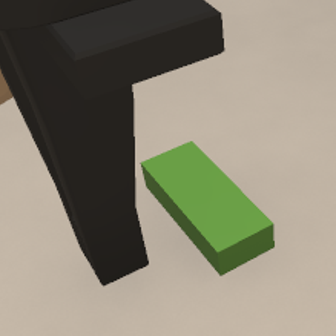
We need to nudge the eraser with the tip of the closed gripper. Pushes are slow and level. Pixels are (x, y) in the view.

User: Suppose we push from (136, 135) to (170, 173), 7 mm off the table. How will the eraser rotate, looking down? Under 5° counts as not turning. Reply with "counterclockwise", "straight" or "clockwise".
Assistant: straight
